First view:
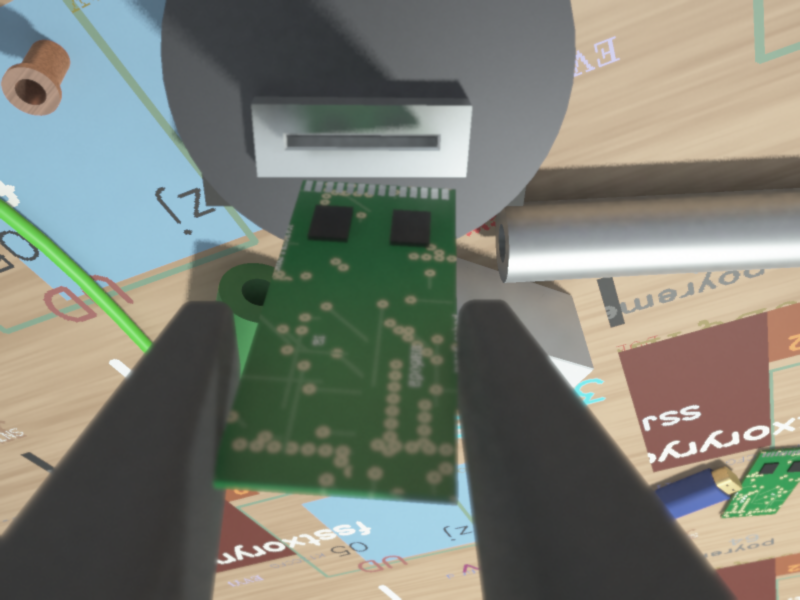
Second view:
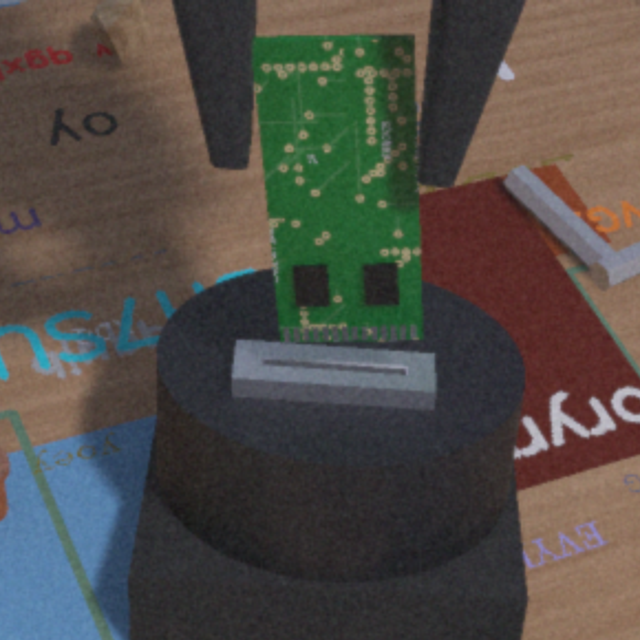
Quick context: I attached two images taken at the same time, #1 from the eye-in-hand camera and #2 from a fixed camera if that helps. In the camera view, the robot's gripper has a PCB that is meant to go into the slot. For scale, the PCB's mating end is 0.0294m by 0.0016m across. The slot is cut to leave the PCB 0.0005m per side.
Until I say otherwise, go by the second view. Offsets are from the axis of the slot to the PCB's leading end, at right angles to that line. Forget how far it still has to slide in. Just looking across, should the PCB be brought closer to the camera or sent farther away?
farther away
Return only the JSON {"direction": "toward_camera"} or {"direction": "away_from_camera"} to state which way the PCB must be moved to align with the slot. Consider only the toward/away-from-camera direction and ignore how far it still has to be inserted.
{"direction": "away_from_camera"}
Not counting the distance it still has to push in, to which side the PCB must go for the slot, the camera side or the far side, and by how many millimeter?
To the far side, 5 mm.
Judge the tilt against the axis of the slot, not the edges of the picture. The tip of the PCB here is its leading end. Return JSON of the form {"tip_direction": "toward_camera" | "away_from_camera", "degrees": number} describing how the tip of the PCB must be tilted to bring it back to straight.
{"tip_direction": "toward_camera", "degrees": 7}
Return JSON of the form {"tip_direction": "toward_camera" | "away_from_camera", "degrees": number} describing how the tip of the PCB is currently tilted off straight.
{"tip_direction": "away_from_camera", "degrees": 7}
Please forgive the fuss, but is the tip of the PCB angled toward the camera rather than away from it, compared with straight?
No
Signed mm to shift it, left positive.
3 mm
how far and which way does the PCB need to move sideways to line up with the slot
3 mm left
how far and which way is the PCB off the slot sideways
3 mm right
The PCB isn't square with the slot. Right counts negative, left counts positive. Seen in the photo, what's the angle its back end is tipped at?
7°
